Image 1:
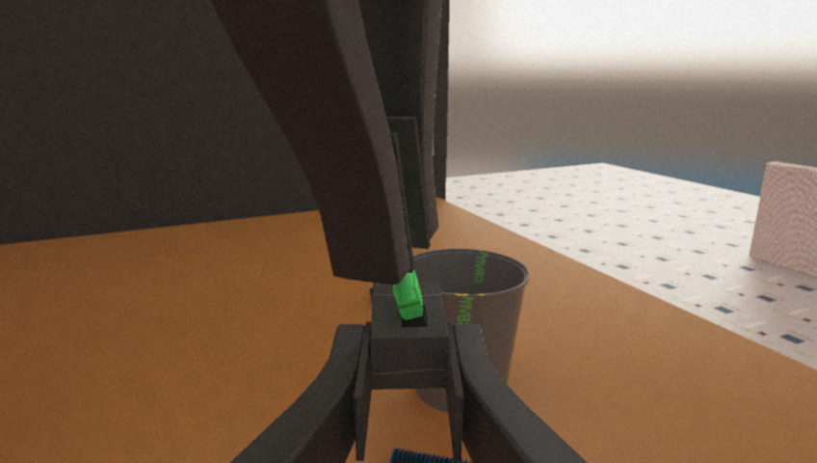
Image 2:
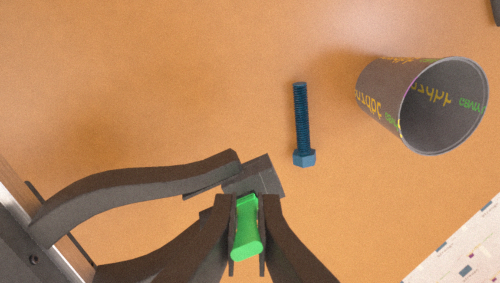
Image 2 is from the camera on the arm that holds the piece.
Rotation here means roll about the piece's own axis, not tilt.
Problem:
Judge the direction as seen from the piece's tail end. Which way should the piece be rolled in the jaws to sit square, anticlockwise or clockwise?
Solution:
Clockwise
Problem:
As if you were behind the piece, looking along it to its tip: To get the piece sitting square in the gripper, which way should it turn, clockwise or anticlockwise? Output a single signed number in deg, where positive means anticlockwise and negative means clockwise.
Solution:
-24.4
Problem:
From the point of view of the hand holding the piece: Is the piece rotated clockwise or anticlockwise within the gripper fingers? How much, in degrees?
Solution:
Anticlockwise, 24.4 degrees
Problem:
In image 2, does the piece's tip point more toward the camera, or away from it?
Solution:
Away
